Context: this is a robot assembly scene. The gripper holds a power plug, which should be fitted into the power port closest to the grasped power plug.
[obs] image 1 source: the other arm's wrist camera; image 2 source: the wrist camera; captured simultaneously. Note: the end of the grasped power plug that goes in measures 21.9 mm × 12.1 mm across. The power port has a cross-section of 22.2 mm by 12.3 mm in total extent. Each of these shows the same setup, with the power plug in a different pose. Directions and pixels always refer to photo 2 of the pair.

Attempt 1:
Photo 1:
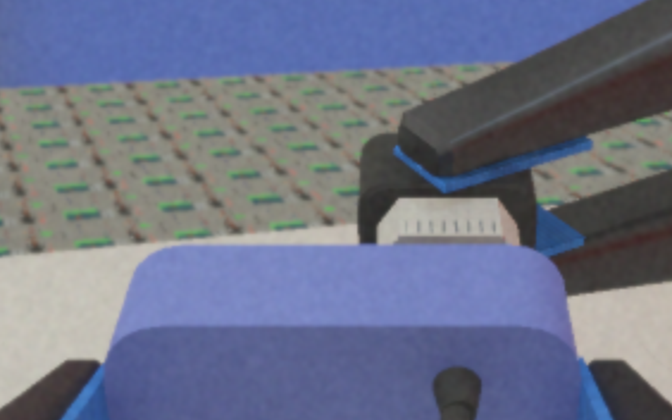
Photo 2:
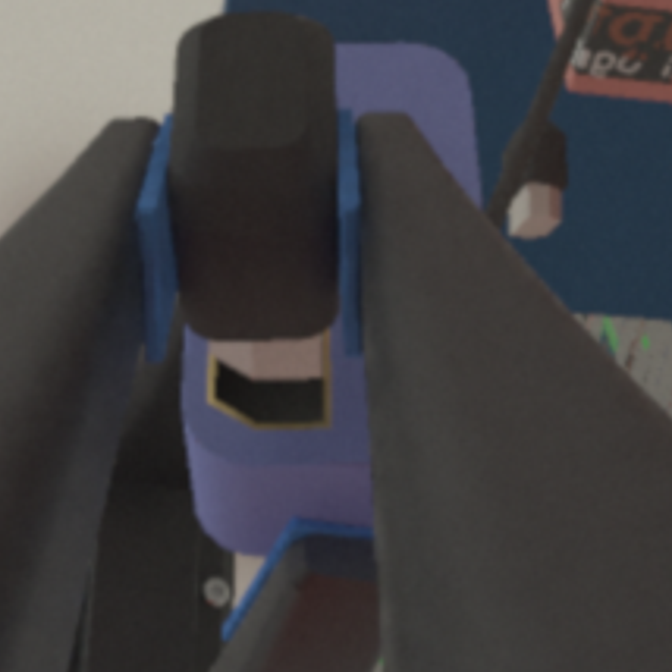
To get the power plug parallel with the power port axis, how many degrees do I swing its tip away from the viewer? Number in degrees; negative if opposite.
0
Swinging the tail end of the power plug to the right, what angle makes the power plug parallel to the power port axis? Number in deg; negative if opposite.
0
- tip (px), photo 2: (266, 294)
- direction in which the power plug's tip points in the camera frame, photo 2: [0.01, 0.72, 0.69]

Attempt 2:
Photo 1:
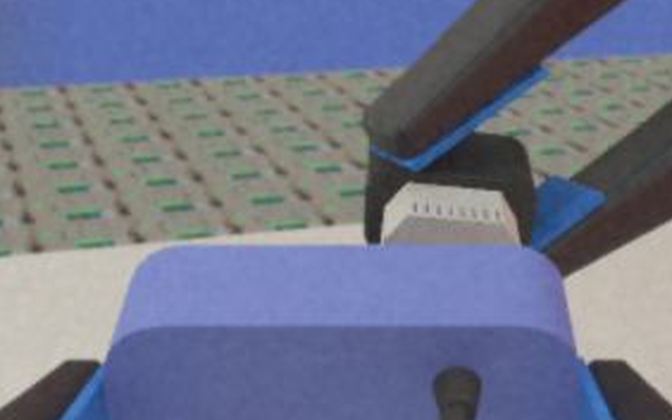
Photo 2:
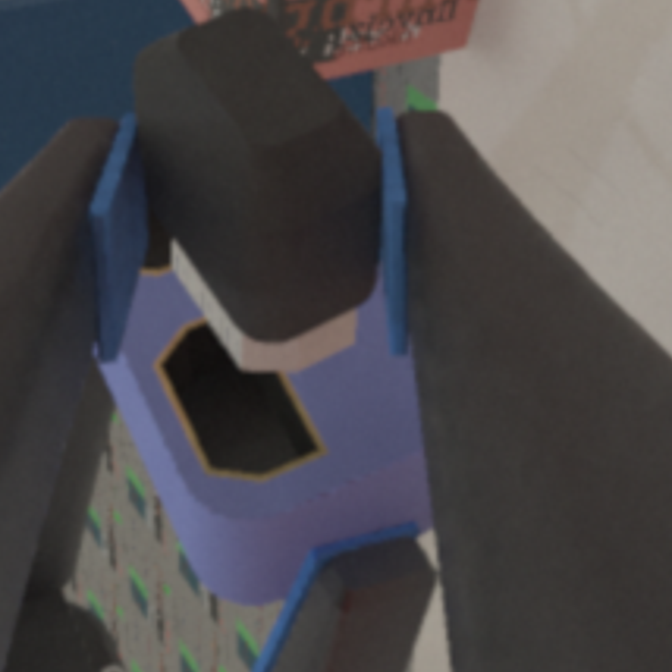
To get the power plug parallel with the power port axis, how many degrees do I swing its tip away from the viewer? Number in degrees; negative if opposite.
1
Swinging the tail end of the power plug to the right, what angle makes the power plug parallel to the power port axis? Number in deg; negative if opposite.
-2
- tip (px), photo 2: (254, 296)
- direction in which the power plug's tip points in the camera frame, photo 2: [-0.04, 0.74, 0.68]
